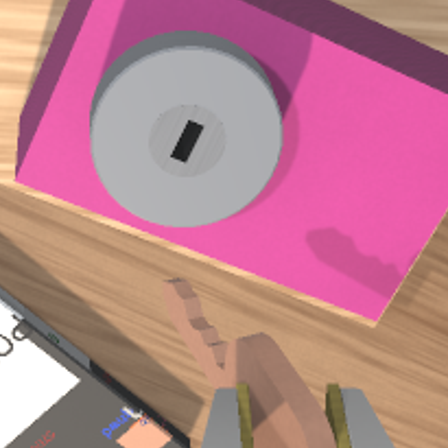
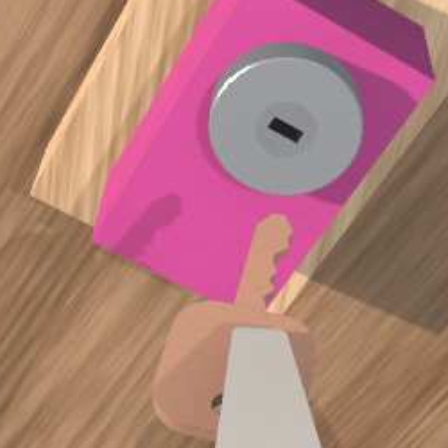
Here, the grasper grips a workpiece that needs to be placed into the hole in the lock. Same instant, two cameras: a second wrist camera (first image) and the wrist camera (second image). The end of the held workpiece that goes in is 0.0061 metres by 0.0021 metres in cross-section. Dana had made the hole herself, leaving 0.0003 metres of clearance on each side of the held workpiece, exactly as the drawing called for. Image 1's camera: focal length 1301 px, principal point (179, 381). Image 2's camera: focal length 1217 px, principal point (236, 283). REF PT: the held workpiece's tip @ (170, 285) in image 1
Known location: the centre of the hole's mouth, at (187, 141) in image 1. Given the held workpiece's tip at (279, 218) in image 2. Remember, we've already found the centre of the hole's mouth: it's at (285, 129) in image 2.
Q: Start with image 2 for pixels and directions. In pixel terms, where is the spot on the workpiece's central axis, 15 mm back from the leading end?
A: (259, 289)

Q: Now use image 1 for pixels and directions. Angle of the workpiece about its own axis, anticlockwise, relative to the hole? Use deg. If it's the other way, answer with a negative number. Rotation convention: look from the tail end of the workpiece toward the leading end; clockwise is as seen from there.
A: 25

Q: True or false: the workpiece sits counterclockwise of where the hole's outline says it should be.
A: True.

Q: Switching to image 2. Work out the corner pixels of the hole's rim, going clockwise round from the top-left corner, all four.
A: (274, 116), (304, 132), (296, 143), (267, 127)

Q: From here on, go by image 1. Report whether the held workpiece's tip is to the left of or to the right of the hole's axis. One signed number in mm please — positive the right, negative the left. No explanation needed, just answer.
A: -5.7

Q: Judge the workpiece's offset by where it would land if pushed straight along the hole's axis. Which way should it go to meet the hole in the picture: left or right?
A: Right

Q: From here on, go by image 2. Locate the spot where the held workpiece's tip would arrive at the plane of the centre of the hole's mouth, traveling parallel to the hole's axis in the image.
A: (281, 103)

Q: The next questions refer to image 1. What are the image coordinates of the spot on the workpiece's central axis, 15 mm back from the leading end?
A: (217, 358)

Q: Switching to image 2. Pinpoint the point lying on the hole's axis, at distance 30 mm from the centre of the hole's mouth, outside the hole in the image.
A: (284, 208)

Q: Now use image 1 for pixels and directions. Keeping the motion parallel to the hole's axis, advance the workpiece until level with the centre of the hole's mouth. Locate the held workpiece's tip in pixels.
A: (152, 150)

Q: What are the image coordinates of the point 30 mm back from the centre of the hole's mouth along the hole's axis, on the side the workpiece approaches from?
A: (204, 229)

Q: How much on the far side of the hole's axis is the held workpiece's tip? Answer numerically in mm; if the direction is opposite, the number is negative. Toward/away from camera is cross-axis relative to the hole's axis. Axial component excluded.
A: 0.6

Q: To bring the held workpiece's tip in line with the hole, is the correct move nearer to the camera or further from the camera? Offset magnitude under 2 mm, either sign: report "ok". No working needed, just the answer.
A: ok

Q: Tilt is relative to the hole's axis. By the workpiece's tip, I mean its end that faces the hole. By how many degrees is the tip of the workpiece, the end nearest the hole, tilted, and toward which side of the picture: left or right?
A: 17° to the left

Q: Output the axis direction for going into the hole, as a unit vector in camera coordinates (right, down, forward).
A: [-0.07, -0.55, 0.83]

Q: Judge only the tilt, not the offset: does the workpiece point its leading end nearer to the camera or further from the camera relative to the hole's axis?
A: Nearer

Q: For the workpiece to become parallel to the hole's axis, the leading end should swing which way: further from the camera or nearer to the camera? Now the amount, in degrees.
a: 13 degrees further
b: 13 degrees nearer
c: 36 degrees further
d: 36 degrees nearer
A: a
